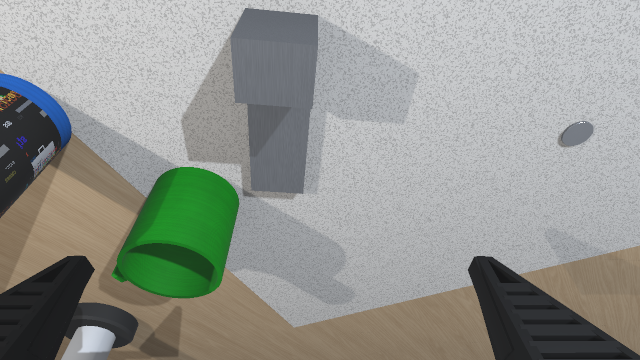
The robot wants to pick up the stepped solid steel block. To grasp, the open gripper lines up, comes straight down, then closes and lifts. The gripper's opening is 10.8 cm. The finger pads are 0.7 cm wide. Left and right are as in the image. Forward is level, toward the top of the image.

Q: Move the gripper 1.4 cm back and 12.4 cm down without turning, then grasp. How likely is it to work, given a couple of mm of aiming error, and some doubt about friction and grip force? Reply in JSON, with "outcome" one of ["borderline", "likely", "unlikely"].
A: {"outcome": "borderline"}

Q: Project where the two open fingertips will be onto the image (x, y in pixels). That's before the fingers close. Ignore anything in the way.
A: (205, 95) and (394, 96)

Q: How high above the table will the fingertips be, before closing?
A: 4.8 cm

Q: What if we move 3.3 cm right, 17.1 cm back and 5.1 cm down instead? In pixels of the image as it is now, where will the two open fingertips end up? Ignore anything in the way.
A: (275, 344) and (426, 344)

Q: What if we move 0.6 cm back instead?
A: (98, 275) and (465, 275)
